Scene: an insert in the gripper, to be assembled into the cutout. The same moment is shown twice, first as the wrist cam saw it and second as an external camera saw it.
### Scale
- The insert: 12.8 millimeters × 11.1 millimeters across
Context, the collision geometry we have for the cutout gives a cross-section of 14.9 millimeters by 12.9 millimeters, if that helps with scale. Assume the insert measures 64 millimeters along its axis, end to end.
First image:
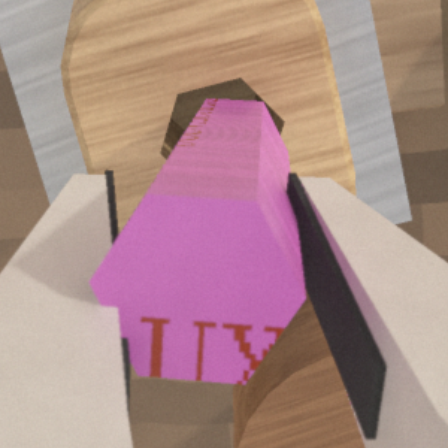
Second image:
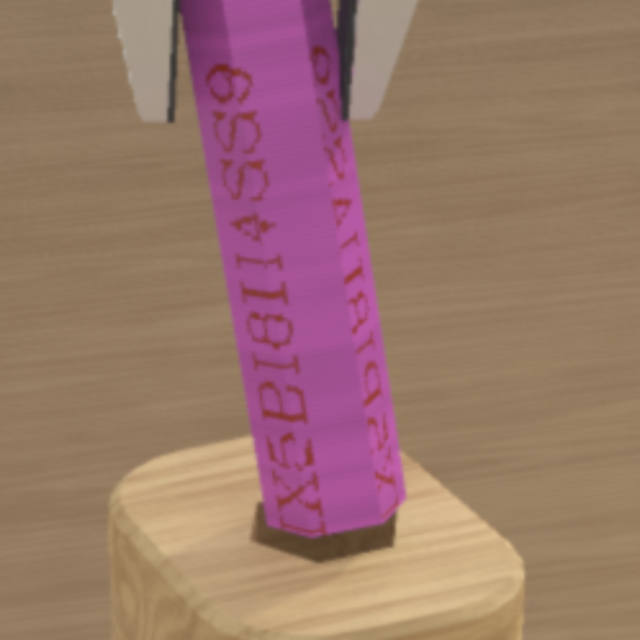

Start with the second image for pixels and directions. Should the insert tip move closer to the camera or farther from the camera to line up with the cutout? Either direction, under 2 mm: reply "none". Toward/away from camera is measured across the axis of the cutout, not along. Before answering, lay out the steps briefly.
The second image: leading end at (337, 511), cutout at (324, 524)
The first image: leading end at (231, 148), cutout at (222, 137)
Let g be the gap along the axis, d the offset away from the second image's camera, and s the offset to the right in the second image
s ≈ 1.1 mm
In the second image it looks 1.2 mm out along the axis: 0.88 g + 0.47 d = 1.2
In the first image it looks 1.5 mm out along the axis: 0.32 g - 0.84 d + 0.45 s = 1.5
Solving: g = 1.7 mm, d = -0.6 mm
Answer: none
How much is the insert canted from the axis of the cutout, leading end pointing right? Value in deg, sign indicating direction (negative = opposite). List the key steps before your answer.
Leading end at (337, 511)
30 mm back along its center line: (284, 188)
If it were straight, that would be at (341, 200)
The difference has a component of 57.6 px left
At about 11.67 px/mm, that's 57.6 / 11.67 = 4.9 mm
Its tail end leans asin(4.9 / 30) = 9° that way, so its leading end points right
Answer: 9
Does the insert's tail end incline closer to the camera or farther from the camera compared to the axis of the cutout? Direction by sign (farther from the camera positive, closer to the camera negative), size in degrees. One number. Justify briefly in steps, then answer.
If it were straight, the insert would be seen about 62° from end-on
It's seen about 72° from end-on
Its tail end leans 72 - 62 = 10° farther from the camera, so its leading end points closer to the camera
Answer: 10
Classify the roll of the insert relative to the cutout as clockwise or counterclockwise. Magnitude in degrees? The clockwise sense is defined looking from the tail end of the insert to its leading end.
clockwise, 17°
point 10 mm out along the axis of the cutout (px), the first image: (230, 166)
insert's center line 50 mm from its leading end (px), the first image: (208, 240)
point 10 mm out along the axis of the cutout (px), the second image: (325, 425)
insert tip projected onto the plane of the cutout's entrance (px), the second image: (336, 527)
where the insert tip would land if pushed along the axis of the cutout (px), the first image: (230, 143)
